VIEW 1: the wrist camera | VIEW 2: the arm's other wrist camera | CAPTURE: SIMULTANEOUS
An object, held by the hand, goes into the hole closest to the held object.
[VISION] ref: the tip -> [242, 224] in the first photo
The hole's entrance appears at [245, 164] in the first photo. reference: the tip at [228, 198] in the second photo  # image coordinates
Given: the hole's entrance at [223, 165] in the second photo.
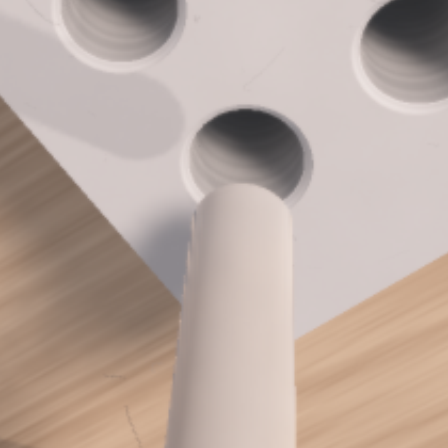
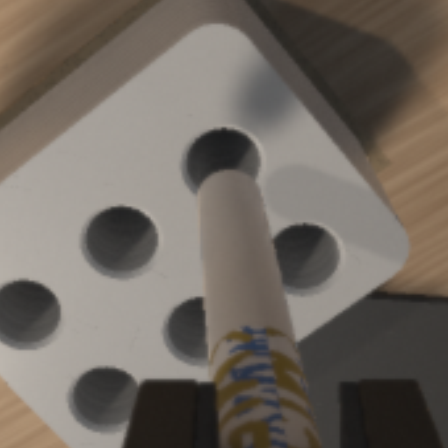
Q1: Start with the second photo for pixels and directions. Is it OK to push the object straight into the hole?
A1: Yes. It's lined up and straight, so push it straight in.
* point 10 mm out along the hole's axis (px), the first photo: [244, 203]
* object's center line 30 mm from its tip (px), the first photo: [233, 379]
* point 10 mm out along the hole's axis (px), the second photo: [226, 186]
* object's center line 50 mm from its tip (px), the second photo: [255, 368]
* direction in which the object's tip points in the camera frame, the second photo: [0.02, -0.29, 0.96]
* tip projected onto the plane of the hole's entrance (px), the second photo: [224, 165]
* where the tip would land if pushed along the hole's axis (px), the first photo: [245, 164]
